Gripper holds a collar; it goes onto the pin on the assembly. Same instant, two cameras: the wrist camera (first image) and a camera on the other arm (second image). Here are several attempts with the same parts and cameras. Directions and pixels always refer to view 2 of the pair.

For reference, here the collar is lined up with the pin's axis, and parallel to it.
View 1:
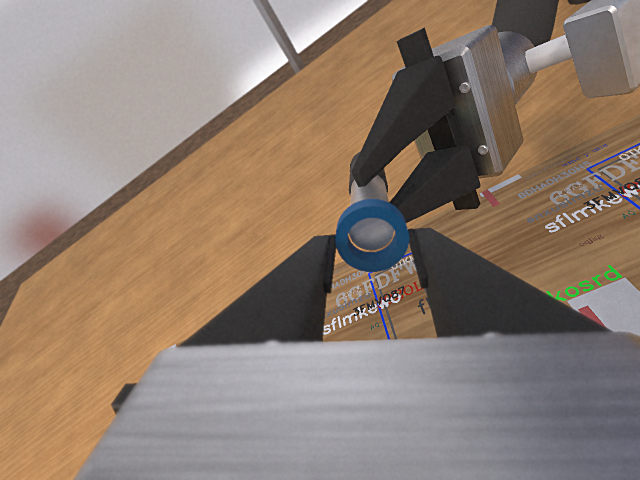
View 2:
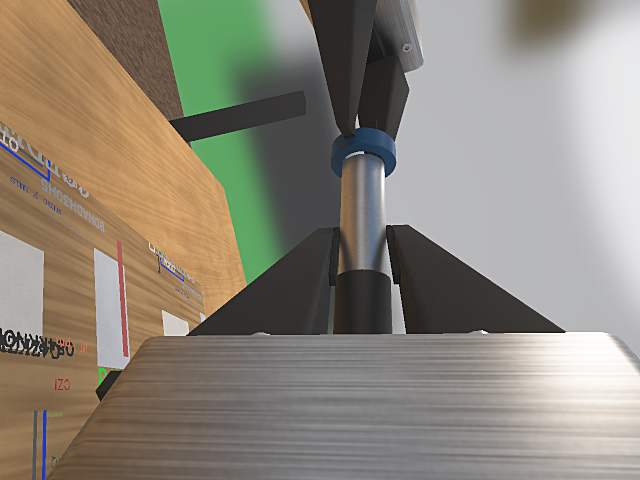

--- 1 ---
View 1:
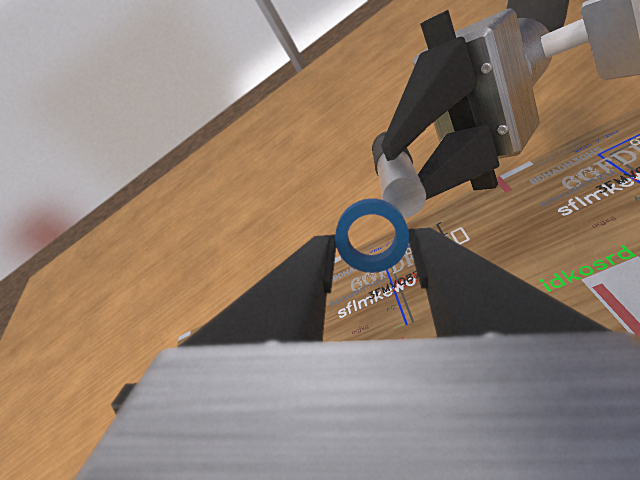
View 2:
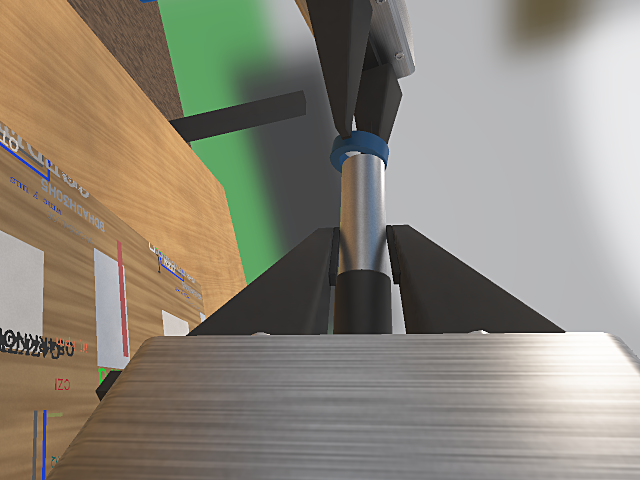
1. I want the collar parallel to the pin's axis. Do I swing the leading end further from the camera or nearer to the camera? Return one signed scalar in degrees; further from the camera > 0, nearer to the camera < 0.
-3
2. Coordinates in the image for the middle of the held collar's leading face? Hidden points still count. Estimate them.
[357, 163]
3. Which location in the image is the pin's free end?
[363, 167]

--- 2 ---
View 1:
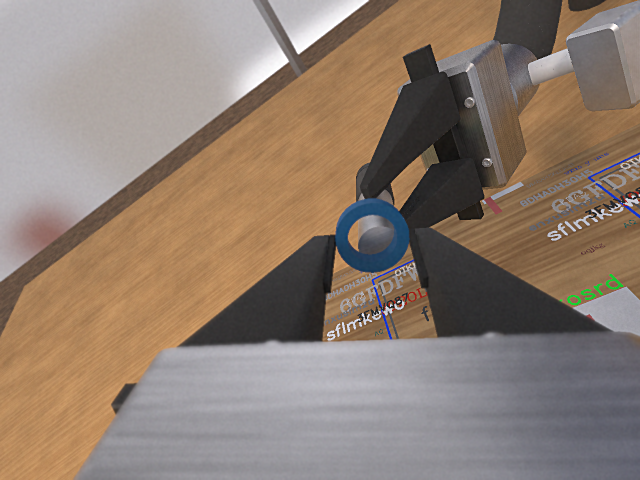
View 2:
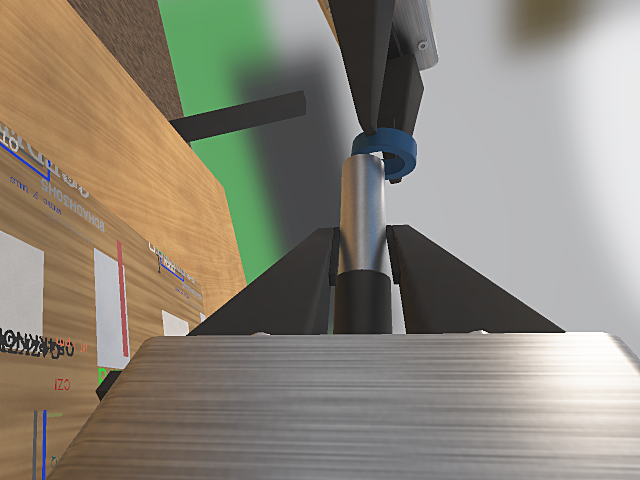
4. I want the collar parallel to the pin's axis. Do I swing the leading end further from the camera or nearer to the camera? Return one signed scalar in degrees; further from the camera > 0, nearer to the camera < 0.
-6
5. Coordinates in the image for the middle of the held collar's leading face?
[382, 163]
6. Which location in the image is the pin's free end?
[363, 167]

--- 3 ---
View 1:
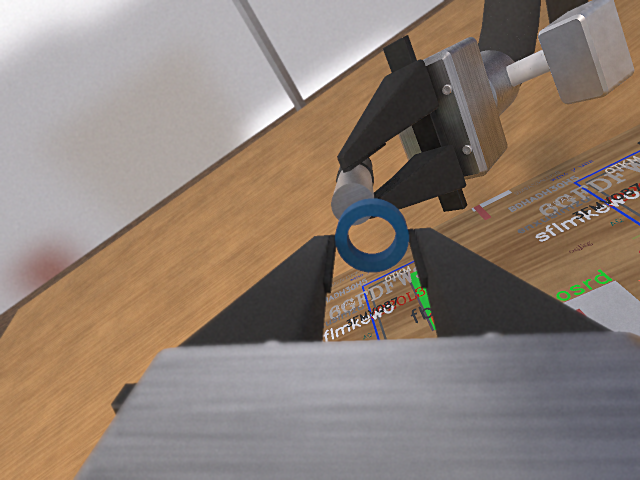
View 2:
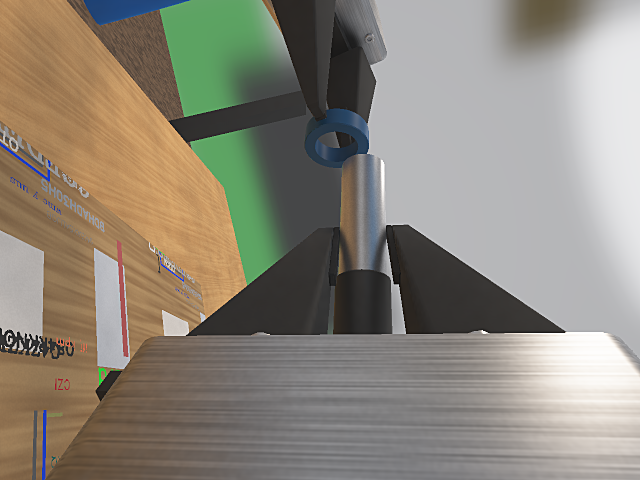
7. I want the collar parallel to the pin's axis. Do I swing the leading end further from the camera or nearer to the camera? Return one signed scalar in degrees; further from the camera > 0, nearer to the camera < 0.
3
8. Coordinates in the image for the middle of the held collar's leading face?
[336, 147]
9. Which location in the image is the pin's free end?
[363, 167]

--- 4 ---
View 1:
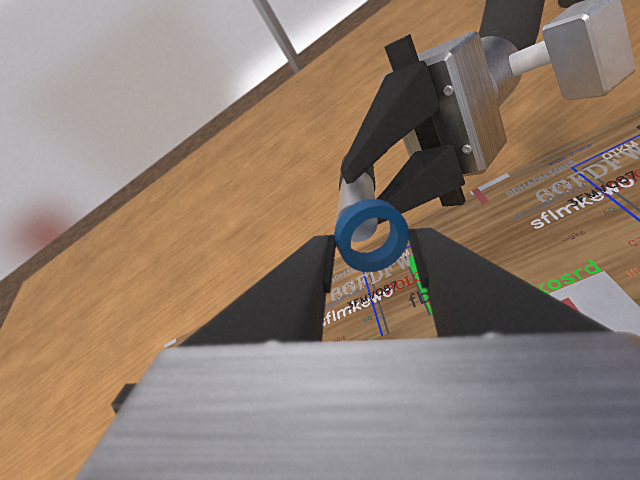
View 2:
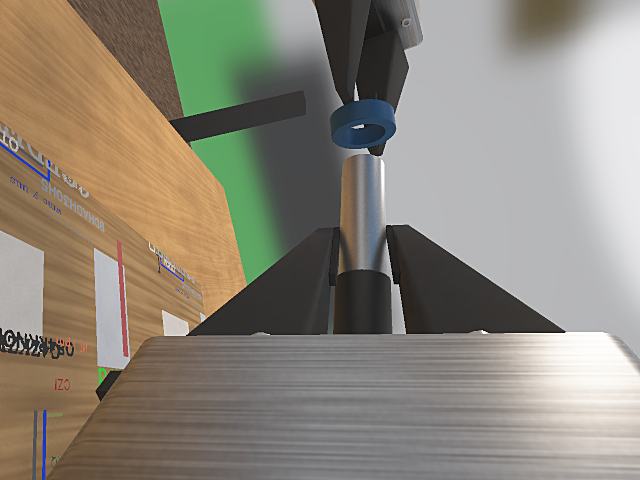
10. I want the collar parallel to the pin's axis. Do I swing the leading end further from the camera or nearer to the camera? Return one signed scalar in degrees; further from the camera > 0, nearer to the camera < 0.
-15
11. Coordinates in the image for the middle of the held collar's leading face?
[363, 134]
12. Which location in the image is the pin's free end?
[363, 167]

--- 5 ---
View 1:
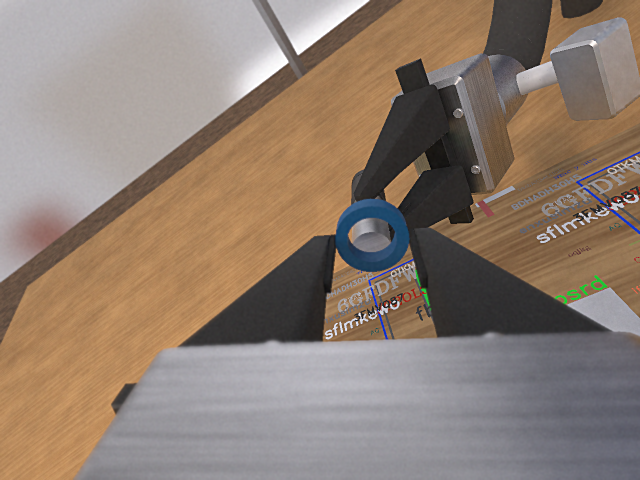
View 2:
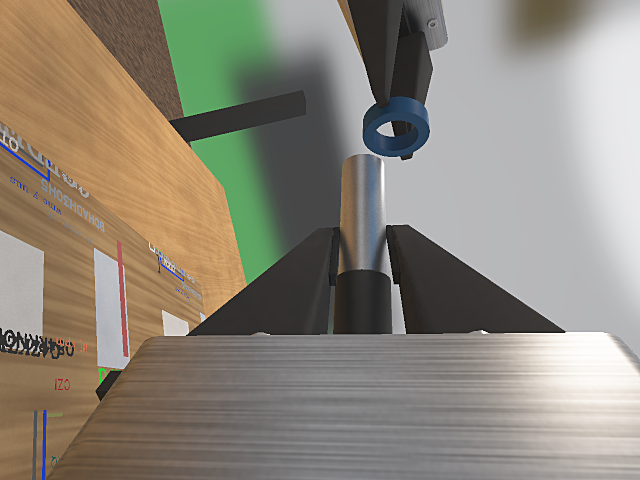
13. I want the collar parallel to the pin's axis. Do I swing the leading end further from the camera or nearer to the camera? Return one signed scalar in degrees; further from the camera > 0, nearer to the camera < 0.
0
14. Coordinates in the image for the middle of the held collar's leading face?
[395, 136]
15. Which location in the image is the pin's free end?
[363, 167]
